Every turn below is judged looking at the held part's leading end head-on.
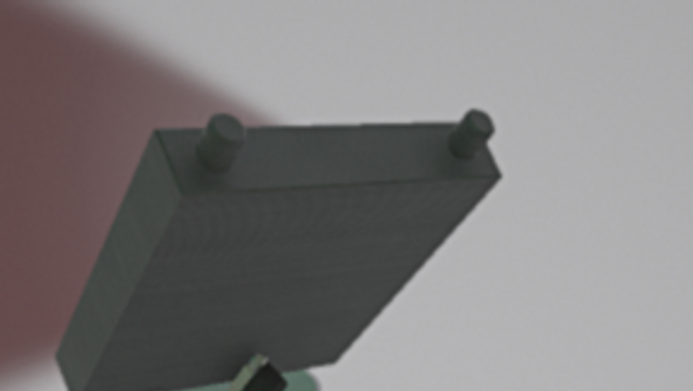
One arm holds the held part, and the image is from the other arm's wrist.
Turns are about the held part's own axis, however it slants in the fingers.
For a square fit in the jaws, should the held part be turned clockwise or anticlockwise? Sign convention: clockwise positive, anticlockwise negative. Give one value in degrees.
-29
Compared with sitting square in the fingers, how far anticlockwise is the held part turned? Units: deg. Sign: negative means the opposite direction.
-29
